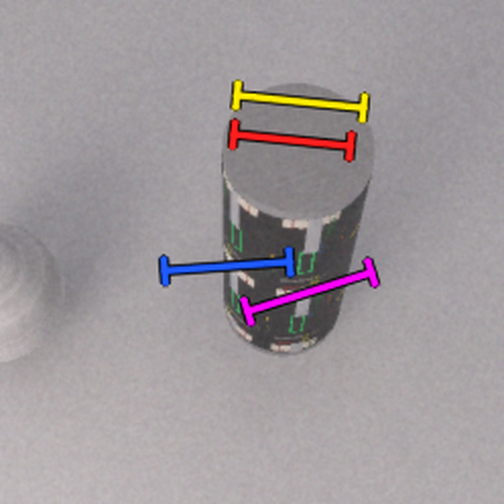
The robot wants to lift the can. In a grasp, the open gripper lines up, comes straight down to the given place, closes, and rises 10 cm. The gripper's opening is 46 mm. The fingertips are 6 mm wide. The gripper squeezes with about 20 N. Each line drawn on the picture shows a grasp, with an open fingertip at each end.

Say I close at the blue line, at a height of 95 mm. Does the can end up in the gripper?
No.
